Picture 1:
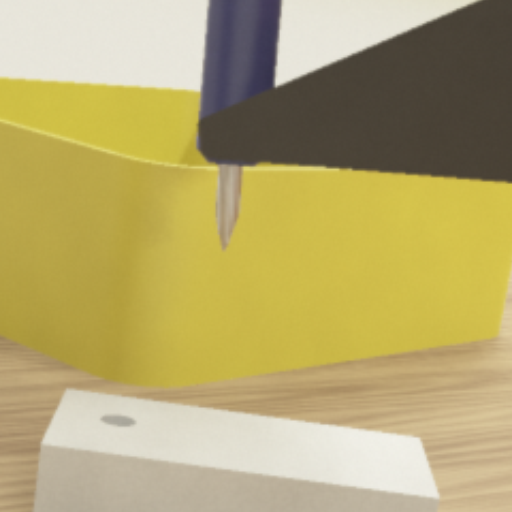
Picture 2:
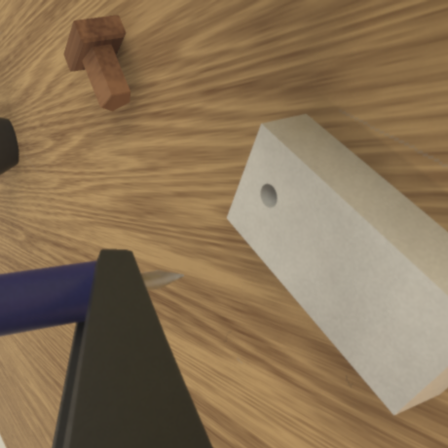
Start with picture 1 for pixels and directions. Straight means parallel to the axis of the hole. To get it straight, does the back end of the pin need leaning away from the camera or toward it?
Toward the camera
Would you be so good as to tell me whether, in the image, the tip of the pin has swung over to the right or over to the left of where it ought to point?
It has swung 3° over to the right.
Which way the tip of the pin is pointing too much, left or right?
It points too much to the right.
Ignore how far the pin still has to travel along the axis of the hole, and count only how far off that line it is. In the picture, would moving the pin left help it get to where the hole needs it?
Yes
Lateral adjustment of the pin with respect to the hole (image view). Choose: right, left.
Left
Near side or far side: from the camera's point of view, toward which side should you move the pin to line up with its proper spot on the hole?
Far side
